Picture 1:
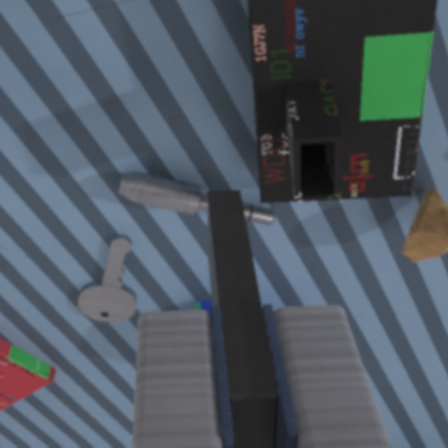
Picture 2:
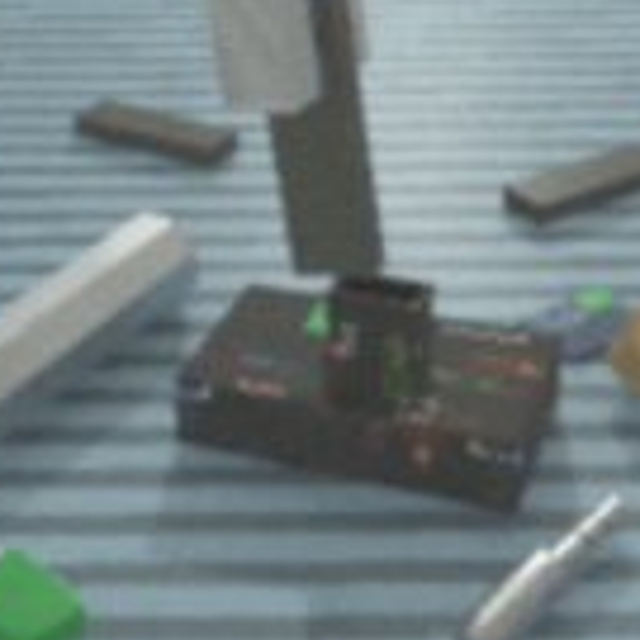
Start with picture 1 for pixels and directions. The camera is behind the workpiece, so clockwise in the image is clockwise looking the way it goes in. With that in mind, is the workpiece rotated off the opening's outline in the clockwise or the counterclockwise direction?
It's rotated off in the clockwise direction.
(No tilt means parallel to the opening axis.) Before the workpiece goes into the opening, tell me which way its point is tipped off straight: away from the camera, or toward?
Away
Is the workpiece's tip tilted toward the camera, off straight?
No.
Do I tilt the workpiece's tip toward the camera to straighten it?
Yes.
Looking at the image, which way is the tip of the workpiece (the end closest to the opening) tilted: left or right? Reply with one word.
left
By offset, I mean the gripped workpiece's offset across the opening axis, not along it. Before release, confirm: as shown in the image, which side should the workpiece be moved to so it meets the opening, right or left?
Right
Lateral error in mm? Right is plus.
-25.3 mm
